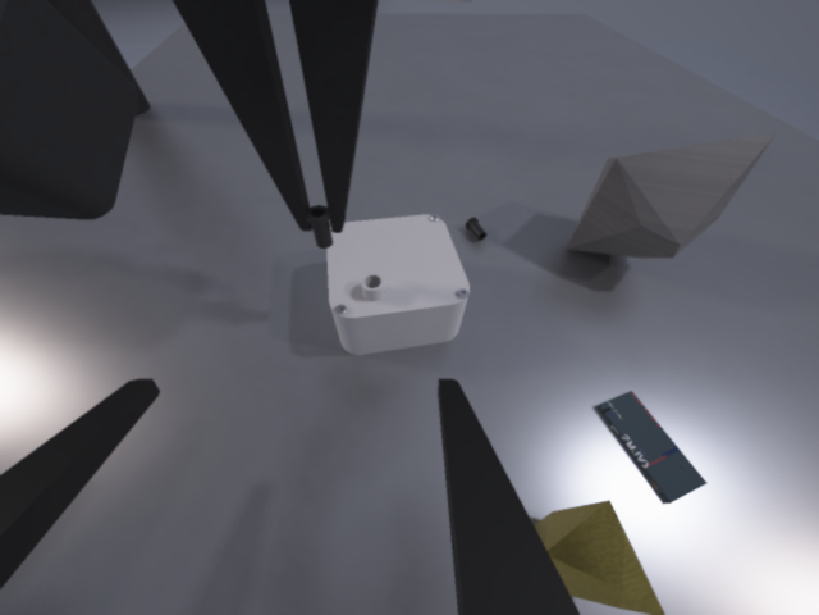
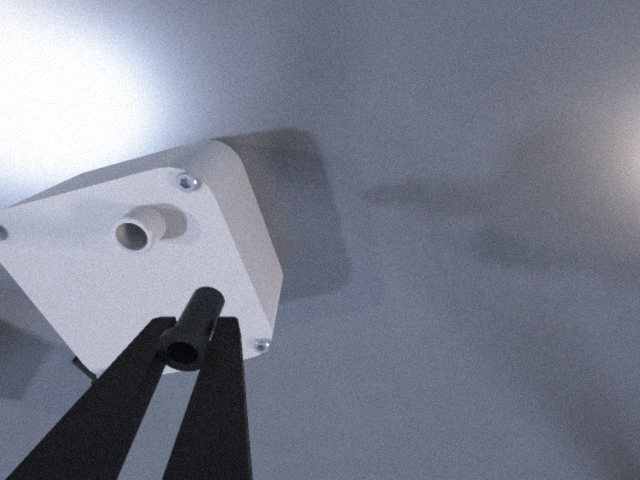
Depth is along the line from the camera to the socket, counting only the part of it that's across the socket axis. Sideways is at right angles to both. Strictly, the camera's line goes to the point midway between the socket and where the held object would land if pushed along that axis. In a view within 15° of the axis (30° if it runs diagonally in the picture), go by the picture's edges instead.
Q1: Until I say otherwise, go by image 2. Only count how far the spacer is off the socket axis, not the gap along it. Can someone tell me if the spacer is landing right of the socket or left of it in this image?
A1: It's landing right of it.

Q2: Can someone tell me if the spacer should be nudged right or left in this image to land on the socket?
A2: It should be nudged left.

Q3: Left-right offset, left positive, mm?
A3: -24.5 mm
